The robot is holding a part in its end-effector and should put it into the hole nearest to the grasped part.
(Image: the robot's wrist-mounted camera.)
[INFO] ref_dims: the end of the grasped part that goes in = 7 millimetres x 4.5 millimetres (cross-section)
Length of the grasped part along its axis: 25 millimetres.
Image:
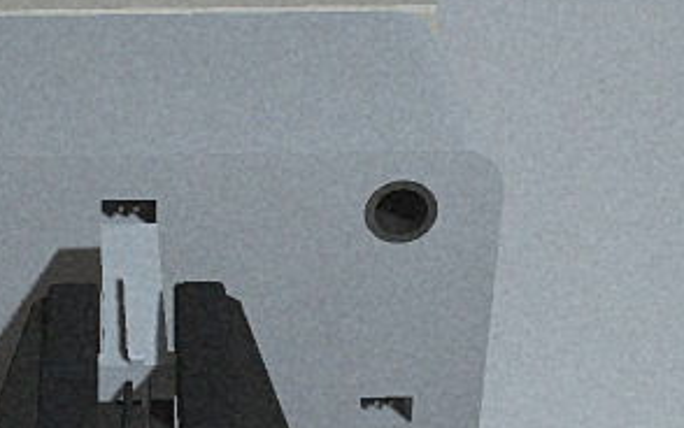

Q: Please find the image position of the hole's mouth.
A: (128, 215)
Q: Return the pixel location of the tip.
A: (128, 237)
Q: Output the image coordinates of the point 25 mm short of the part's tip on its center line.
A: (137, 381)
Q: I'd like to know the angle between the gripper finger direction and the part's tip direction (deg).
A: 6°
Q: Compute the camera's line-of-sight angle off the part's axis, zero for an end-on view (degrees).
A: 38°
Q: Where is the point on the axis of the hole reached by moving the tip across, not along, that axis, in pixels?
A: (129, 246)
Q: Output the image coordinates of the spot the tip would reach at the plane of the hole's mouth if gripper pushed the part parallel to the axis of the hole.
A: (128, 206)
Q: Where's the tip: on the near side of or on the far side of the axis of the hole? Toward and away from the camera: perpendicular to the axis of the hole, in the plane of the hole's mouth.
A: Near side
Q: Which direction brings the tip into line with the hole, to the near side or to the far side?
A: Far side
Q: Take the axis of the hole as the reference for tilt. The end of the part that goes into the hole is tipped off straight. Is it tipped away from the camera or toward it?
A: toward
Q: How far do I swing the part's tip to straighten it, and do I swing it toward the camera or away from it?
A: 4°, away from the camera
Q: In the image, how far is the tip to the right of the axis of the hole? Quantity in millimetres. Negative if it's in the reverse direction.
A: -0.1
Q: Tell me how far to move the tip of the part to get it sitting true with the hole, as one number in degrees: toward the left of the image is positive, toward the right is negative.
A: -2°
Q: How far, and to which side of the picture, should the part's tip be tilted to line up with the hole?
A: 2° to the right
